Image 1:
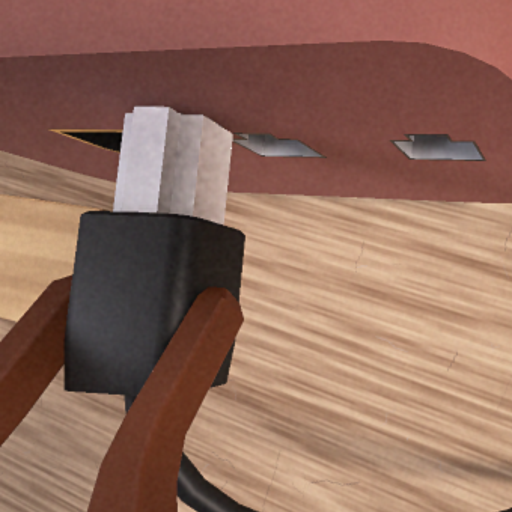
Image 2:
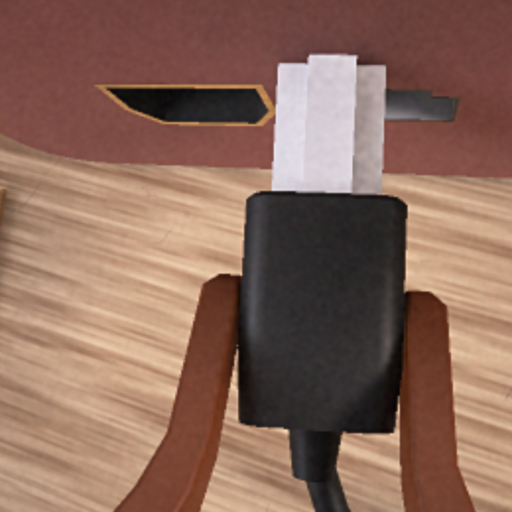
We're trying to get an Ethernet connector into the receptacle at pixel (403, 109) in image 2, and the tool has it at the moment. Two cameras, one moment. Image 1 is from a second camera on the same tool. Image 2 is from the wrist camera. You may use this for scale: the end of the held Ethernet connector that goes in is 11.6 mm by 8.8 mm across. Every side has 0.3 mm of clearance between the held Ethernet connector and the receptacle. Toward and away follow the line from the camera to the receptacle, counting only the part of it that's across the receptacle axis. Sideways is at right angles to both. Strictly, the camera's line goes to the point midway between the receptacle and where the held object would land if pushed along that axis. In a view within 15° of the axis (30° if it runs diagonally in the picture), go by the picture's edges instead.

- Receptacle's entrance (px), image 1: (278, 148)
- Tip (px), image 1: (181, 123)
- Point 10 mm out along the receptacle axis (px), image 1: (270, 206)
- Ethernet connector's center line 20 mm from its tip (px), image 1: (166, 256)
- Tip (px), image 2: (330, 76)
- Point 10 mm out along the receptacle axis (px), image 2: (397, 185)
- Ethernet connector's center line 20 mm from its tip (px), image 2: (323, 250)
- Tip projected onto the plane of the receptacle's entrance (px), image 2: (331, 72)
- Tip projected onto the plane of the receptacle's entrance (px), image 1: (182, 120)
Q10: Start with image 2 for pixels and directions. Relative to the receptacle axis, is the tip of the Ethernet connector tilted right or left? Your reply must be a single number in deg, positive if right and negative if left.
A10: -3
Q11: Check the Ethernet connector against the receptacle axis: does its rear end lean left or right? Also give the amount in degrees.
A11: 3° right
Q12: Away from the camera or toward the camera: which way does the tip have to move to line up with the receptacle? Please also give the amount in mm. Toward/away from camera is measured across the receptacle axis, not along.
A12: 10 mm away
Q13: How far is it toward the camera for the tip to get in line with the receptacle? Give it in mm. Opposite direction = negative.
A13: -10
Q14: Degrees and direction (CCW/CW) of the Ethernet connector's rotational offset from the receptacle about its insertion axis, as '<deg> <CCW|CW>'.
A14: 9 CW
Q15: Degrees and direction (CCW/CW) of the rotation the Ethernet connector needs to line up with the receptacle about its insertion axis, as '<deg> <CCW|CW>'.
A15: 9 CCW
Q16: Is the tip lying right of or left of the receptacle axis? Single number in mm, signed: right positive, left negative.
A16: -9
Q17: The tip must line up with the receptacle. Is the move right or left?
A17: Right
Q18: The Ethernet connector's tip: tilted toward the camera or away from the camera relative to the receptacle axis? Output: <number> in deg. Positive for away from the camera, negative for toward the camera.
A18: 0
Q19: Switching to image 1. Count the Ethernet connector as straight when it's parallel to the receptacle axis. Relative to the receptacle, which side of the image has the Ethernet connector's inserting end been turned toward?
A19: Left
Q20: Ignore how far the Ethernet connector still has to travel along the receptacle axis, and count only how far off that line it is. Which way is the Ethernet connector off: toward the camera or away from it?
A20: Toward the camera, 2 mm.
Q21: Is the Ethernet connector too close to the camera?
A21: Yes.
